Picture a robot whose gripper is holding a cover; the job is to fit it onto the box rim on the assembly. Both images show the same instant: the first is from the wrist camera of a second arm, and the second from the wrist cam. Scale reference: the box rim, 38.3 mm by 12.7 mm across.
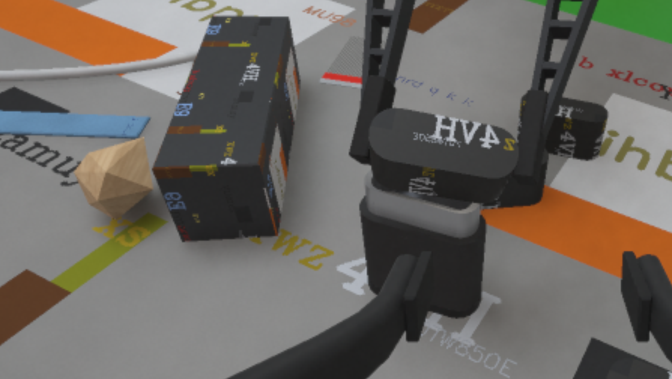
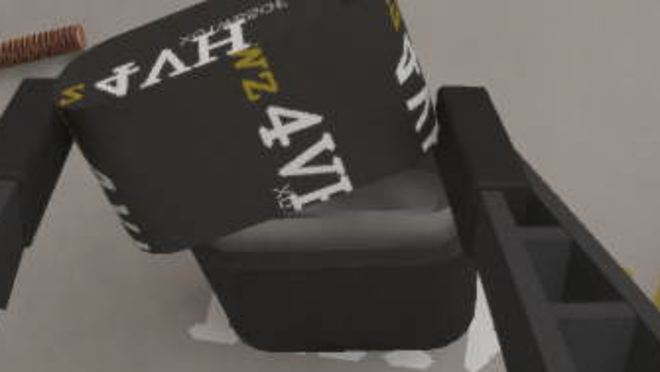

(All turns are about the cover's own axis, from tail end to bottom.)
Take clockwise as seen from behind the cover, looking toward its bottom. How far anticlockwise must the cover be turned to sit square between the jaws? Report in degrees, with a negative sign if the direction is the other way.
-6
